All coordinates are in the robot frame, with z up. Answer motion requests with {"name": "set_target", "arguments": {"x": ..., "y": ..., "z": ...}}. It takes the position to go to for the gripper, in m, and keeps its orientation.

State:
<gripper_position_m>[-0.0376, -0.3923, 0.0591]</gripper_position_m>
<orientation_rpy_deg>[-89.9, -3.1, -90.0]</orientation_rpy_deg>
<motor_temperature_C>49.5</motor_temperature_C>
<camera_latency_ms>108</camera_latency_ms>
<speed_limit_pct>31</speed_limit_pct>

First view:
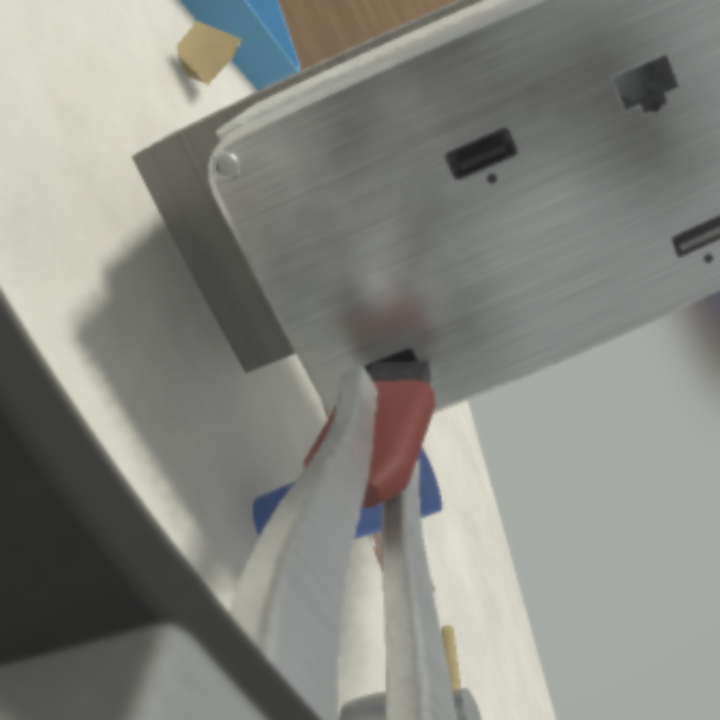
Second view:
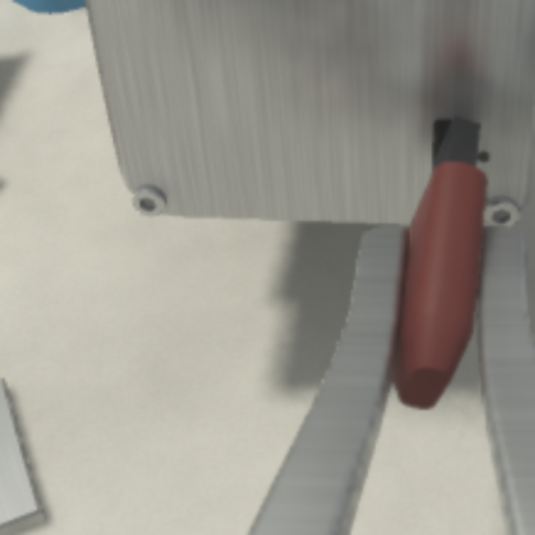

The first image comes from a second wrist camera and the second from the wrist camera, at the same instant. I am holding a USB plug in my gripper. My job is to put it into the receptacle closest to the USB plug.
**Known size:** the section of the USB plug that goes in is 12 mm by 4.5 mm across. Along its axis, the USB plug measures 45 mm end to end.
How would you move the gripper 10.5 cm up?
{"name": "set_target", "arguments": {"x": -0.0376, "y": -0.3923, "z": 0.1641}}
